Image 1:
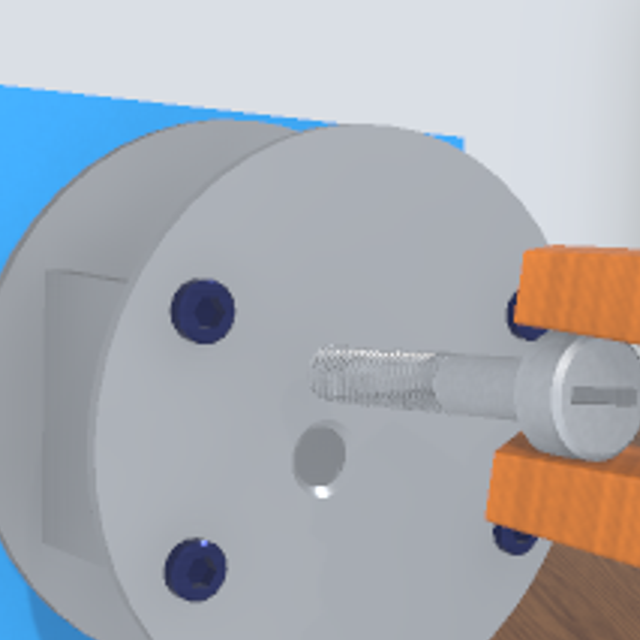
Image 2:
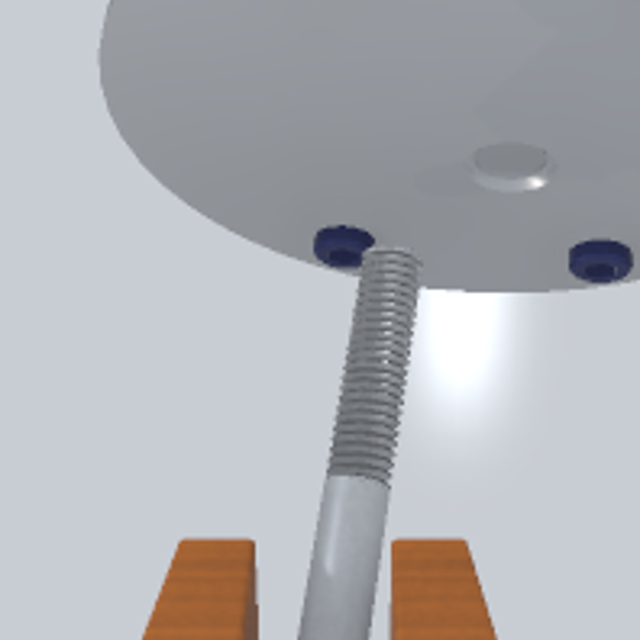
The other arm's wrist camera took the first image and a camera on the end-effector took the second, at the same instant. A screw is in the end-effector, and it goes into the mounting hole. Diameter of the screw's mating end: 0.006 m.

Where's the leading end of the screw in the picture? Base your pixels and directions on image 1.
[329, 373]
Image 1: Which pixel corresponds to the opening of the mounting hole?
[325, 458]
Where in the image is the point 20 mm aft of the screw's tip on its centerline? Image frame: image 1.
[445, 383]
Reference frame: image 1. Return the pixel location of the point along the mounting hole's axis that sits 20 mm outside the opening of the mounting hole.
[440, 488]
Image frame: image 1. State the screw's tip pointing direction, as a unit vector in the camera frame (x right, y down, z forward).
[-0.70, -0.09, 0.71]
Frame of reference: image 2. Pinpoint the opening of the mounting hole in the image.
[510, 167]
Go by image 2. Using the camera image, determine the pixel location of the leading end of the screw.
[393, 256]
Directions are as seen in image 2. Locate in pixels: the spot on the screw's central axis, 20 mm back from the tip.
[361, 461]
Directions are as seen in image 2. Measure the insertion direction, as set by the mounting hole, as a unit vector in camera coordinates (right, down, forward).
[0.08, -0.87, 0.49]
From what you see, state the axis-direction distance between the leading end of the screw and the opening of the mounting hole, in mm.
7.4
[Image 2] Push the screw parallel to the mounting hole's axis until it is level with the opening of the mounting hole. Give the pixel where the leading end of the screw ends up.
[398, 190]
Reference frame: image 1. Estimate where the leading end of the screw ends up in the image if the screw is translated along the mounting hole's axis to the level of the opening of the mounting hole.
[289, 365]
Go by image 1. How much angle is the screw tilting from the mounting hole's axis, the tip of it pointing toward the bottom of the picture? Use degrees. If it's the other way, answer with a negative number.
+3.7
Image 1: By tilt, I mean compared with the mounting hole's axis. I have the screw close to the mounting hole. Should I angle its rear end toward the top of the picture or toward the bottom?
Bottom
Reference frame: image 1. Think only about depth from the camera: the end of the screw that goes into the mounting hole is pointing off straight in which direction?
Away from the camera
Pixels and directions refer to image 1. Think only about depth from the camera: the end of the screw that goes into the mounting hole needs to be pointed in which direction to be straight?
Toward the camera
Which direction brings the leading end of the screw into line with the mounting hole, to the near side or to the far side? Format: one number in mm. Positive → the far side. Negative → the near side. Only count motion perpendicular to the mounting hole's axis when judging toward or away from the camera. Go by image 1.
+7.6
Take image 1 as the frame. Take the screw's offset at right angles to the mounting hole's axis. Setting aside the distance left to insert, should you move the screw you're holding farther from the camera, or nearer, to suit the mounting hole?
Farther
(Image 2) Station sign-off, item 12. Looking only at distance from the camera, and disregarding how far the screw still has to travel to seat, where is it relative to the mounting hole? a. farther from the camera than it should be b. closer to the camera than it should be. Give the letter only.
a
